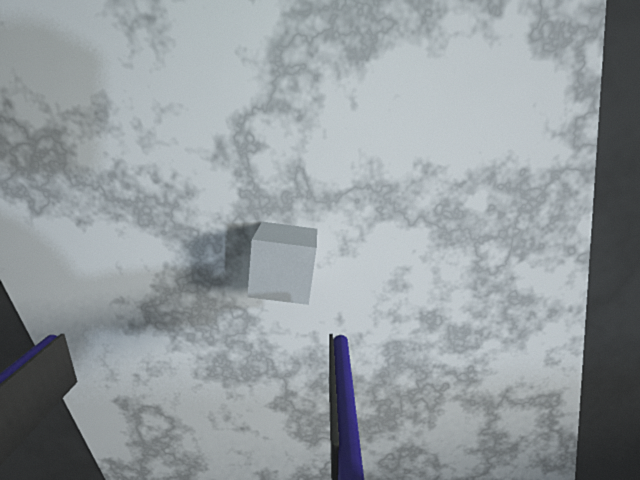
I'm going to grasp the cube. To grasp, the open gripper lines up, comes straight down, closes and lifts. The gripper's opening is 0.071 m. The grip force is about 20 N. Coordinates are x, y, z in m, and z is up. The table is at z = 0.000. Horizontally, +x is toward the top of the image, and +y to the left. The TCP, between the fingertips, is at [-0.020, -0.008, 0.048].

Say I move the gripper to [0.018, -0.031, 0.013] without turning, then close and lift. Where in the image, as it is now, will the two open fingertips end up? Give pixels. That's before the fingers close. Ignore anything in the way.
[185, 198] and [398, 197]

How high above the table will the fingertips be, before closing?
0.013 m

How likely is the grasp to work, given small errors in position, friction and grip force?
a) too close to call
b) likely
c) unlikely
c
